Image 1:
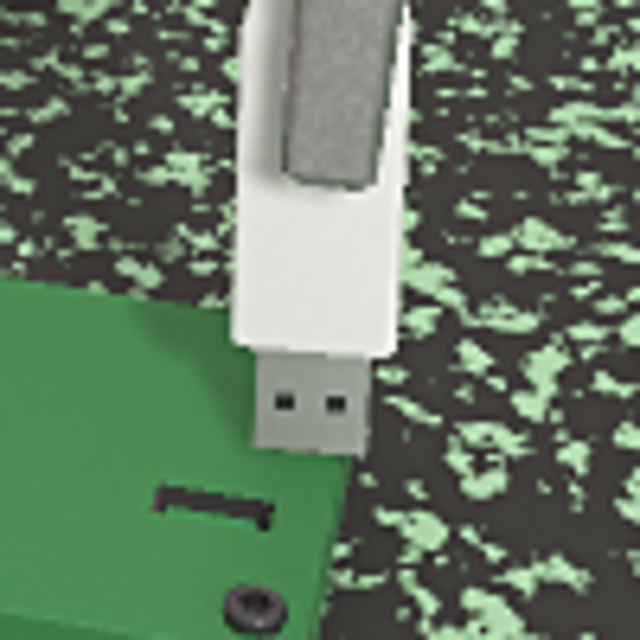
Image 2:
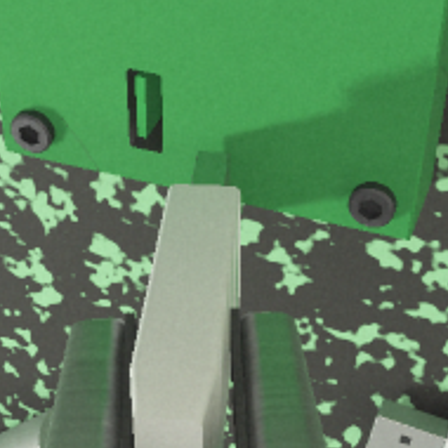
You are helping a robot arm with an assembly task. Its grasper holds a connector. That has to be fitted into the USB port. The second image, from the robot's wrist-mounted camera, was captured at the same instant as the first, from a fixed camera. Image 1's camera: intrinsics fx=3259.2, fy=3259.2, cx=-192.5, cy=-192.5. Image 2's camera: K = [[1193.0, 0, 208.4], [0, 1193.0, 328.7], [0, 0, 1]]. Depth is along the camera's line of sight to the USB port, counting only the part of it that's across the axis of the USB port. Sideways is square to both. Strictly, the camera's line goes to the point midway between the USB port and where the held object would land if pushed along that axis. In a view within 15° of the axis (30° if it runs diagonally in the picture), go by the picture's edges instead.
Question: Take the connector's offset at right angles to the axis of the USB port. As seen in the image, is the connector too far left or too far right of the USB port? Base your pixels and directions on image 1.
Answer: Too far right

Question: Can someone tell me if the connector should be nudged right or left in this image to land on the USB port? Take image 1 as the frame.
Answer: It should be nudged left.

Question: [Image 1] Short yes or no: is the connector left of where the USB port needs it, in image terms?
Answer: No

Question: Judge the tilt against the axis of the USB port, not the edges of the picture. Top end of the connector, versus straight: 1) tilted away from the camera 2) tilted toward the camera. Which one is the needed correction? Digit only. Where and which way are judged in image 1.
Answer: 2

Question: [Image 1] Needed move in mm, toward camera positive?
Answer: 10.0 mm

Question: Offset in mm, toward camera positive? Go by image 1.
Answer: -10.0 mm

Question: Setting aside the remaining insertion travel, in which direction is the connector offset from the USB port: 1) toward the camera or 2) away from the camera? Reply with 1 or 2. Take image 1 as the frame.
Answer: 2

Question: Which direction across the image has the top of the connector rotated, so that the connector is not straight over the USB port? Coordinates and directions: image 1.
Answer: Left
